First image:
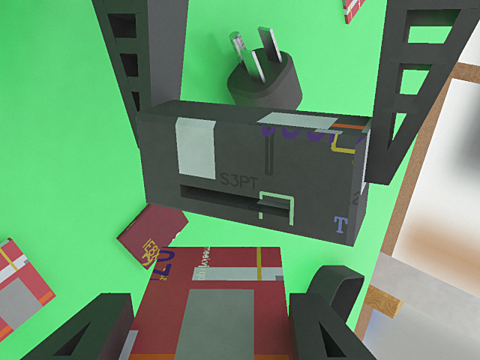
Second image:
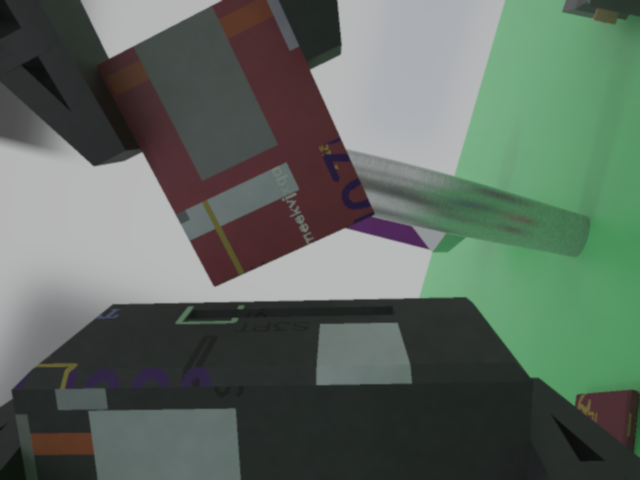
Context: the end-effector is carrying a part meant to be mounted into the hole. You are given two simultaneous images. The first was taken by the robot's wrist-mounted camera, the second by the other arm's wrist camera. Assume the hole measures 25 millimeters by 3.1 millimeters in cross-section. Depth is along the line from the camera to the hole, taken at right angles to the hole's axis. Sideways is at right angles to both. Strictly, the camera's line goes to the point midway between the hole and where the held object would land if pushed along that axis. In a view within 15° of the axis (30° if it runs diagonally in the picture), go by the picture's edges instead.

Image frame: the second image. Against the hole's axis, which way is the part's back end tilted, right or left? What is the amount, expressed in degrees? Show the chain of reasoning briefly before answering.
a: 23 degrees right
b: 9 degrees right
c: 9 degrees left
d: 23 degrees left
Leading end at (294, 250)
30 mm back along its center line: (190, 38)
If it were straight, that would be at (284, 14)
The difference has a component of 96.3 px left
At about 8.11 px/mm, that's 96.3 / 8.11 = 11.9 mm
Its back end leans asin(11.9 / 30) = 23° that way, so its leading end points right
Final answer: d
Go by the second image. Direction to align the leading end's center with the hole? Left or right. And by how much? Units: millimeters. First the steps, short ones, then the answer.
Leading end at (294, 250), hole at (291, 312)
Gap along the axis ≈ 5.7 mm
Pushed straight in, it lands at (295, 290)
Its miss has a component of 5.0 px right
Scale that way ≈ 7.71 px/mm
Offset = 5.0 / 7.71 = 0.6 mm
Final answer: 0.6 mm left
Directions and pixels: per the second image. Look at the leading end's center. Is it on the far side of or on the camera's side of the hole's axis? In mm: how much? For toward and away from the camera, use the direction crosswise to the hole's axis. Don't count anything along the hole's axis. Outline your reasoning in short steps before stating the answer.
The second image: leading end at (294, 250), hole at (291, 312)
The first image: leading end at (221, 250), hole at (231, 200)
Let g be the gap along the axis, d the offset away from the second image's camera, and s the offset to the right in the second image
s ≈ 0.6 mm
In the second image it looks 8.3 mm out along the axis: 0.94 g + 0.34 d = 8.3
In the first image it looks 6.2 mm across the axis (down is positive): 0.75 d - 0.66 s = 6.2
Solving: g = 5.6 mm, d = 8.8 mm
Final answer: 8.8 mm to the far side
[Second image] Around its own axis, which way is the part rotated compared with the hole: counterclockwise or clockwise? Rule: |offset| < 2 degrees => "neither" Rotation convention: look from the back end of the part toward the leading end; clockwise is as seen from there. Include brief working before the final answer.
Across its leading end, its midline runs from (215, 285) to (375, 213)
Matched to the hole, that would run from (215, 285) to (375, 213)
So it's rolled about 0°
Final answer: neither
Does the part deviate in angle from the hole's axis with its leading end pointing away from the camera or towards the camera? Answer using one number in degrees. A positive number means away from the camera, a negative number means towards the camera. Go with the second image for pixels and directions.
-2
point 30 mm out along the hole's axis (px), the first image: (139, 283)
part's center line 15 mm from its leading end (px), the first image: (214, 299)
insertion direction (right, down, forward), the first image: [0.42, -0.36, 0.83]
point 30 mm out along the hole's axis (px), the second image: (280, 53)
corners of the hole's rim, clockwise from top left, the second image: (193, 310), (392, 306), (395, 314), (186, 318)
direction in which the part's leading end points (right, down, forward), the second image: [0.42, 0.89, 0.19]
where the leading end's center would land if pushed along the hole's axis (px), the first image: (233, 237)
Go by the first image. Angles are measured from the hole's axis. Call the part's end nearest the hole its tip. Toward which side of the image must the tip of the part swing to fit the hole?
Right
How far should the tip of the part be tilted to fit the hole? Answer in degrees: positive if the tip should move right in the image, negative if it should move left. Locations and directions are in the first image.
+18°
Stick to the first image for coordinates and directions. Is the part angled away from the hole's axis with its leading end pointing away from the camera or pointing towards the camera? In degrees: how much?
15 degrees away
